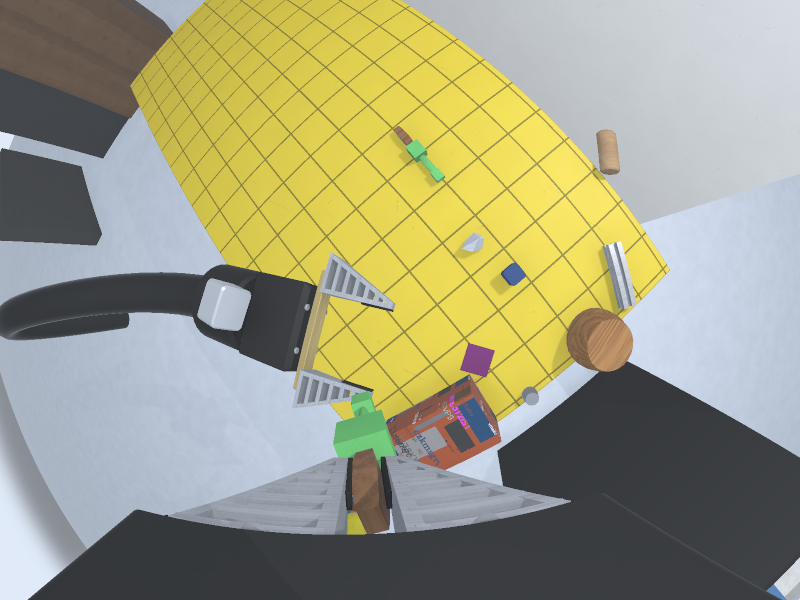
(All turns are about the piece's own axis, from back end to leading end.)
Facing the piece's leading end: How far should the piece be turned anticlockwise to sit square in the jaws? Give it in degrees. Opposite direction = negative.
16

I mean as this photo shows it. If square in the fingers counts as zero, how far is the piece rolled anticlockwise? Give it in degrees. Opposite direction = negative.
16

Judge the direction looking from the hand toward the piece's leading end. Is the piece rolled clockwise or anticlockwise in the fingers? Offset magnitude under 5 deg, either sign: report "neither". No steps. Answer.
anticlockwise
